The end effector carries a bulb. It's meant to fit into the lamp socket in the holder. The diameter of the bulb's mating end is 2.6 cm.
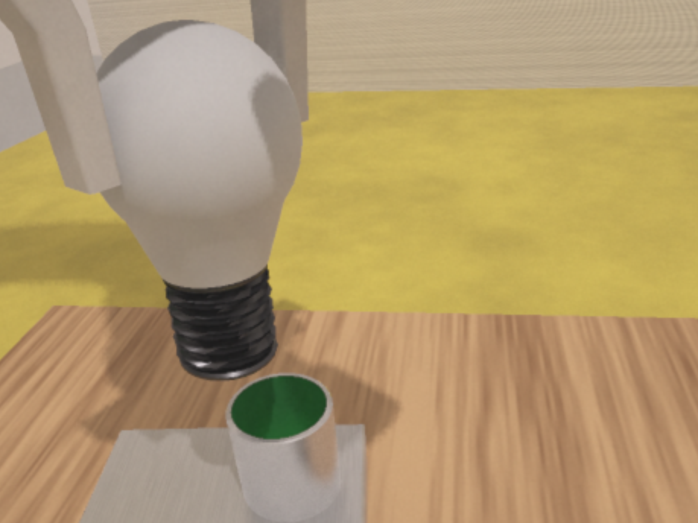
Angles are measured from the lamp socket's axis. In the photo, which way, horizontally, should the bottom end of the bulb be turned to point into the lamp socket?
Right
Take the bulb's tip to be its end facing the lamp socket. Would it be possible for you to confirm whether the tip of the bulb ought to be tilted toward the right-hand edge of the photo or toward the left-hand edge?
It ought to be tilted toward the right-hand edge.
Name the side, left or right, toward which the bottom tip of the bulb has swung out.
left
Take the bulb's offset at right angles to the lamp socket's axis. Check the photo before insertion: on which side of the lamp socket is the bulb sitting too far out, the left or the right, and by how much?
The left, 10 mm
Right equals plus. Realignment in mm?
10 mm
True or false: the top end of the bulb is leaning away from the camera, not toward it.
True
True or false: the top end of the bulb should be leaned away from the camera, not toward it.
False
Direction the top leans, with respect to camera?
Away from the camera.
